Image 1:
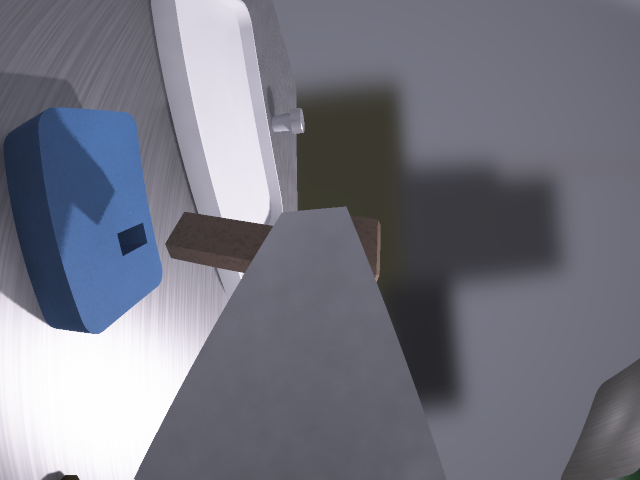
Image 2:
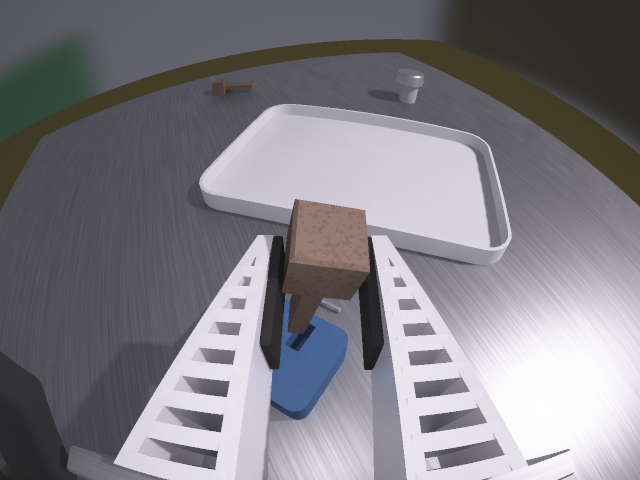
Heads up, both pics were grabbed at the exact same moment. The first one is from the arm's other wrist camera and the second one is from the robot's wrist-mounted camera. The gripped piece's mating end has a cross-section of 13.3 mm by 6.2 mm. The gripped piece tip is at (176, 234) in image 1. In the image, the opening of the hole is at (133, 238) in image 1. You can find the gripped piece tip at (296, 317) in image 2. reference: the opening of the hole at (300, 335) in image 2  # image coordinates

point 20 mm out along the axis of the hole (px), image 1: (183, 233)
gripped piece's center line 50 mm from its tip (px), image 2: (324, 248)
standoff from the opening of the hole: 1.81 cm
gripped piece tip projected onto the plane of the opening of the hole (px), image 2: (299, 336)
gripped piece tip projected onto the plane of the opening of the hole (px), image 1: (131, 239)
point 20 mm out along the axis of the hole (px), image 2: (297, 313)
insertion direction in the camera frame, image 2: [0.01, 0.68, 0.74]
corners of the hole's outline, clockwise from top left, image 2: (302, 319), (315, 327), (298, 351), (284, 343)
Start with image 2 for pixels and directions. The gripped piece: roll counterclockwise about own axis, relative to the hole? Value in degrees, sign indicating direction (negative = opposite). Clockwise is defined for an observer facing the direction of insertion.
31
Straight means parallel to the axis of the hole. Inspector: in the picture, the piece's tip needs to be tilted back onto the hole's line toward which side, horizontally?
Right
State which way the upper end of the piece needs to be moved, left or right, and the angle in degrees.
Left, 11 degrees
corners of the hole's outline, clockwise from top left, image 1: (117, 233), (143, 222), (147, 242), (122, 256)
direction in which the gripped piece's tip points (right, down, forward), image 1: [-0.99, -0.16, 0.03]
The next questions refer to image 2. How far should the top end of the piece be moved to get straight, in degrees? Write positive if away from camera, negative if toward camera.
+10°
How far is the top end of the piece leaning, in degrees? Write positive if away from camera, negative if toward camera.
-10°
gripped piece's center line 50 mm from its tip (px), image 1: (345, 263)
